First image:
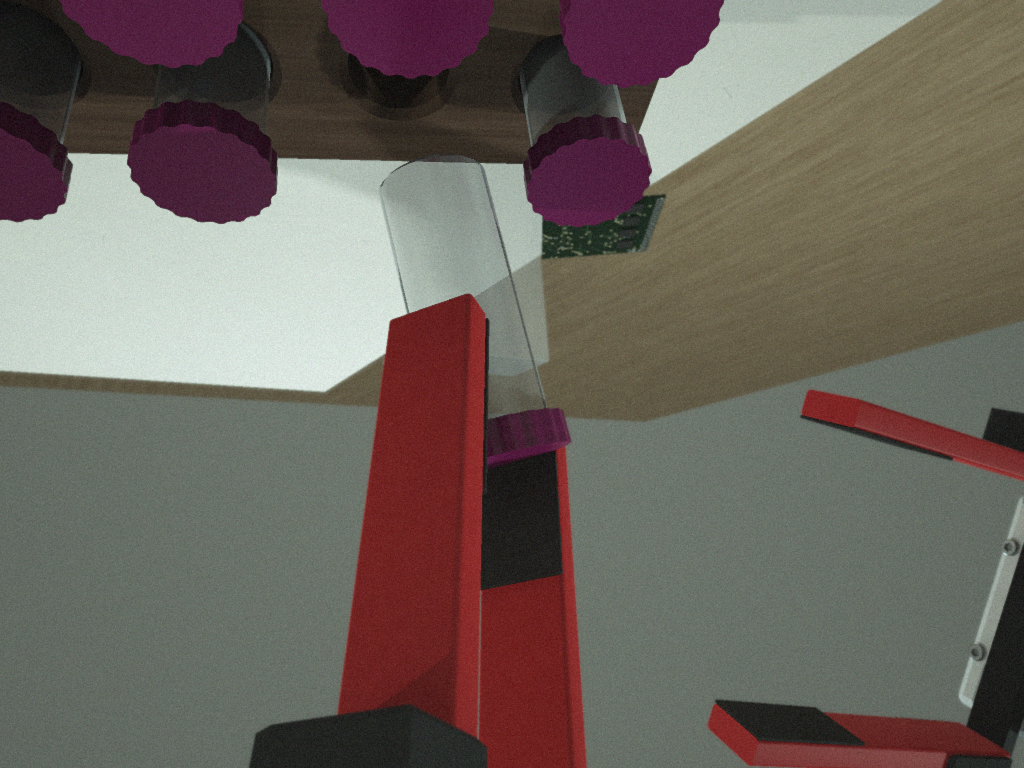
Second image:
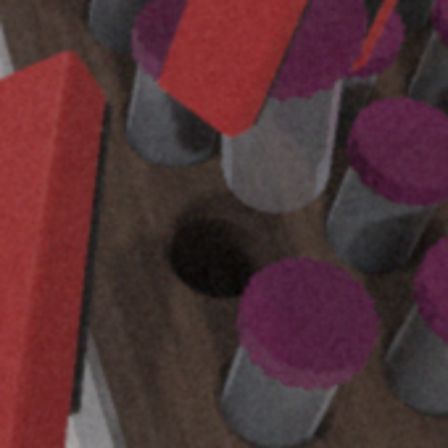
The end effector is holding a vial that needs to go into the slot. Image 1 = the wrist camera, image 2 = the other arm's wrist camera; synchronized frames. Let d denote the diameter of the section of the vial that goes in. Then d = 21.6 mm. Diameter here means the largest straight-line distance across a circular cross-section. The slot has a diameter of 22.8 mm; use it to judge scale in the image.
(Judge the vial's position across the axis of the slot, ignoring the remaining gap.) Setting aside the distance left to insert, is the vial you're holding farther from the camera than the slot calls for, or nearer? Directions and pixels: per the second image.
Nearer
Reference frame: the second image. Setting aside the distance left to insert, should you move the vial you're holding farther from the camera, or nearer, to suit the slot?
Farther
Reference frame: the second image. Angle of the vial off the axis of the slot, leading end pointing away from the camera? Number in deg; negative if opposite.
+17
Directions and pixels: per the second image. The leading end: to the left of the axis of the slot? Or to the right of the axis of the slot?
Right
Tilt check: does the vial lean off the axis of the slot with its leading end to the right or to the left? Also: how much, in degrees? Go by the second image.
Right, 7°
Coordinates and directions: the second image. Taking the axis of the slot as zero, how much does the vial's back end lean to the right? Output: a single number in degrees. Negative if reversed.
-7
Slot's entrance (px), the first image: [399, 74]
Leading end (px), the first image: [431, 180]
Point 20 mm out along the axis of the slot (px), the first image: [403, 138]
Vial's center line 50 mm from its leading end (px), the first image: [491, 421]
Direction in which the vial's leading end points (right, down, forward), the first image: [-0.24, -0.95, 0.18]
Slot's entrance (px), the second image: [219, 252]
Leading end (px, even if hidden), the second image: [276, 166]
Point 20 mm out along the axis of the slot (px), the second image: [236, 197]
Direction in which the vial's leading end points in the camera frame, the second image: [-0.01, 0.30, 0.95]
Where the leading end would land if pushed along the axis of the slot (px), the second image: [242, 267]
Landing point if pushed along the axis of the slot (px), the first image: [422, 60]
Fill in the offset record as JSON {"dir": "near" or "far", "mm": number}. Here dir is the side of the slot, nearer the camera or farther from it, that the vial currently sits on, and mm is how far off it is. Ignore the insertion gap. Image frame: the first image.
{"dir": "near", "mm": 3.4}
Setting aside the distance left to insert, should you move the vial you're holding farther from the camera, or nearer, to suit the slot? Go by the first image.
Farther
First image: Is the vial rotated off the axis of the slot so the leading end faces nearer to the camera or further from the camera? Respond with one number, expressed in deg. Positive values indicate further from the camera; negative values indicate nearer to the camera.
-16
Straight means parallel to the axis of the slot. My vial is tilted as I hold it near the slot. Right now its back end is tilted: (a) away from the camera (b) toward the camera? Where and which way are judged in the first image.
a
